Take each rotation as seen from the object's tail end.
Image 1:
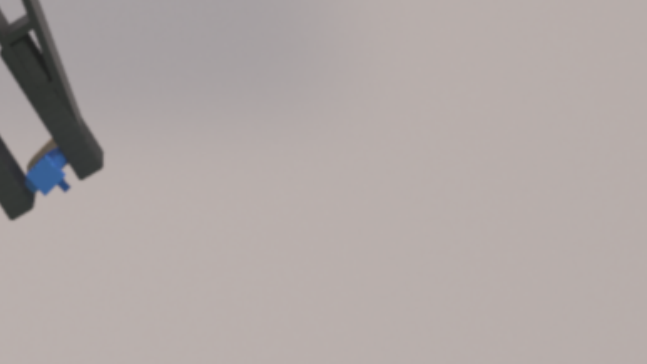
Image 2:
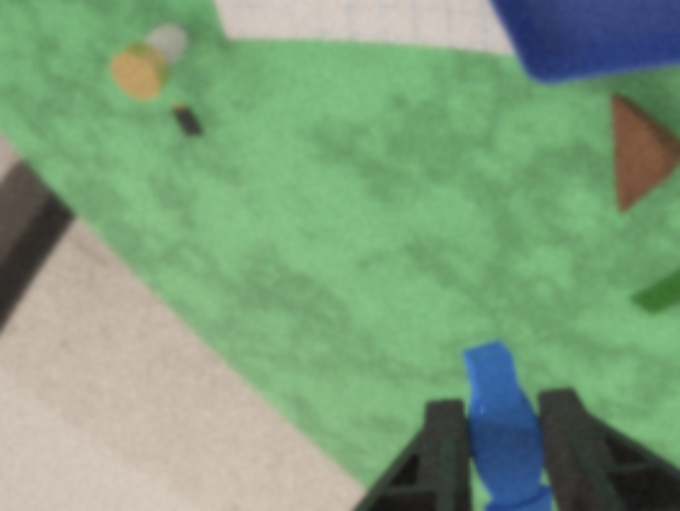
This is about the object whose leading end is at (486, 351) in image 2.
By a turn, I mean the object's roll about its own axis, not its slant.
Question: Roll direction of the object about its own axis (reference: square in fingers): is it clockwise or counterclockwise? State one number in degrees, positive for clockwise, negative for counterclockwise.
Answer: 13
